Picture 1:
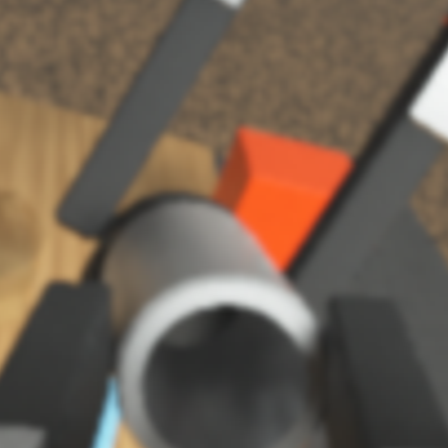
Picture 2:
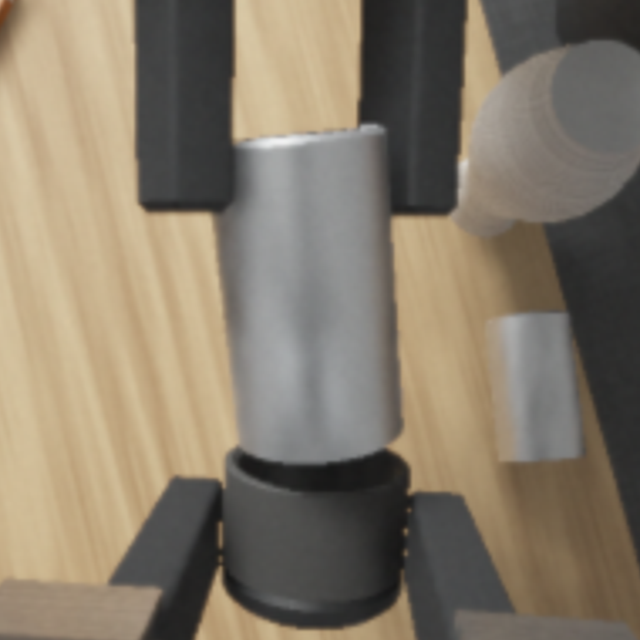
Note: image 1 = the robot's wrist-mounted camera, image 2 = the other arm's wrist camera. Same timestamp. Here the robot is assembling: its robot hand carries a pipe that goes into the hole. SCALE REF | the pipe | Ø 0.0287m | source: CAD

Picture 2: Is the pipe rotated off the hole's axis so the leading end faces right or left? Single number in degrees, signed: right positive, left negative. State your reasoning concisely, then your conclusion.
Leading end at [319, 430]
30 mm back along its center line: [304, 257]
If it were straight, that would be at [329, 255]
The difference has a component of 24.6 px left
At about 6.13 px/mm, that's 24.6 / 6.13 = 4.0 mm
Its back end leans asin(4.0 / 30) = 8° that way, so its leading end points right
Answer: +8
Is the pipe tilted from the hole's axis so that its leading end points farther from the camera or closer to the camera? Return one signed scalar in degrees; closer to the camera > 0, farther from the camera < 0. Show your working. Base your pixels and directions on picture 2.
If it were straight, the pipe would be seen about 73° from end-on
It's seen about 69° from end-on
Its back end leans 73 - 69 = 4° closer to the camera, so its leading end points farther from the camera
Answer: -4
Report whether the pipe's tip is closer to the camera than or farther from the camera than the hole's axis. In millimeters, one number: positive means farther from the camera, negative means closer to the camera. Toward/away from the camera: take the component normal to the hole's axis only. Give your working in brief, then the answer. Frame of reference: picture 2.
Picture 2: leading end at [319, 430], hole at [317, 460]
Picture 1: leading end at [185, 284], hole at [168, 305]
Let g be the gap along the axis, d the offset away from picture 2's camera, and s the offset to the right in picture 2
s ≈ 0.2 mm
In picture 2 it looks 5.2 mm out along the axis: 0.94 g + 0.33 d = 5.2
In picture 1 it looks -4.2 mm out along the axis: 0.28 g + 0.91 d - 0.31 s = -4.2
Solving: g = 8.0 mm, d = -7.0 mm
Answer: -7.0
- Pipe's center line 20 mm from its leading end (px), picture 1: [198, 317]
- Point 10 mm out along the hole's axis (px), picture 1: [164, 320]
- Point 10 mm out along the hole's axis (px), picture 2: [320, 407]
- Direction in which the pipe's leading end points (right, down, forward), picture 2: [0.10, 0.95, 0.28]
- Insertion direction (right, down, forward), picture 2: [-0.04, 0.97, 0.23]
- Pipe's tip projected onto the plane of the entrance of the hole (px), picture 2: [317, 473]
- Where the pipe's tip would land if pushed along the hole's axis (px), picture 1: [187, 272]
